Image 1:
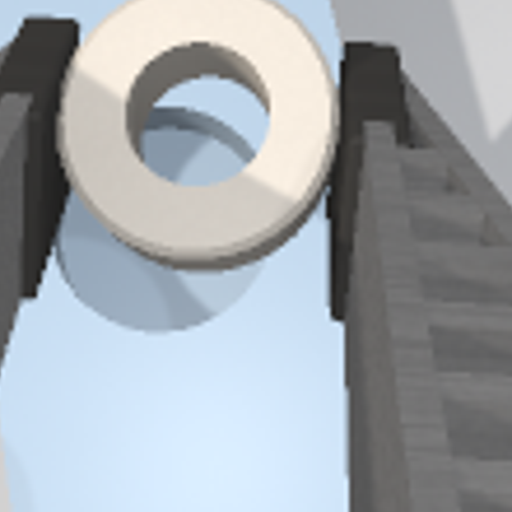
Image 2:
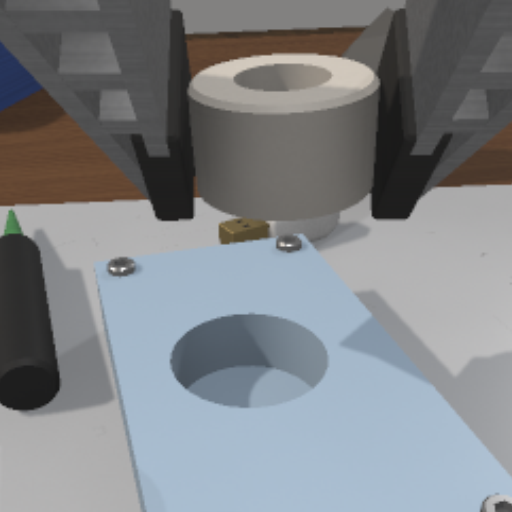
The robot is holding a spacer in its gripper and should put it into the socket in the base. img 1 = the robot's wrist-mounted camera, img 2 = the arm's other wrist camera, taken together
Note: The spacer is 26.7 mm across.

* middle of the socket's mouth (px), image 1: [163, 216]
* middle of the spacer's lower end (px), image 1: [207, 141]
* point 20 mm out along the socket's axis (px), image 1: [156, 186]
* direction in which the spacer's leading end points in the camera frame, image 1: [-0.03, 0.33, 0.94]
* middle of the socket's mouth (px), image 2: [249, 356]
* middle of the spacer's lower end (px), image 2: [284, 181]
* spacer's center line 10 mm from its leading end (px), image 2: [283, 115]
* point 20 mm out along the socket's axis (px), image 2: [248, 254]
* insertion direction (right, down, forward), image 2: [0.00, 0.83, 0.56]
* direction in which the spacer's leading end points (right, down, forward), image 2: [0.05, 0.80, 0.60]
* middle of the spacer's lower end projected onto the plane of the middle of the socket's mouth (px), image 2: [279, 345]
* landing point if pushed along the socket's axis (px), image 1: [209, 194]
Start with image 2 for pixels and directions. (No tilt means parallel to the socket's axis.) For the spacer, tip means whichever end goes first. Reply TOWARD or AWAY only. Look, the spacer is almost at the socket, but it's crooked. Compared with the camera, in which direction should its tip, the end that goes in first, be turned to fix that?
TOWARD
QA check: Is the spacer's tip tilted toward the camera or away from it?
The tip is tilted 3° away from the camera.
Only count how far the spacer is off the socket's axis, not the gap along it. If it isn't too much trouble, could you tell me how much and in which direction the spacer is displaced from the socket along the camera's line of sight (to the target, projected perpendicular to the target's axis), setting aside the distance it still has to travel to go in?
3 mm away from the camera
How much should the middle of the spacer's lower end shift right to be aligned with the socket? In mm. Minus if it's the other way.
-5
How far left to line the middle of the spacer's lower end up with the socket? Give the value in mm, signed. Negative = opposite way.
5
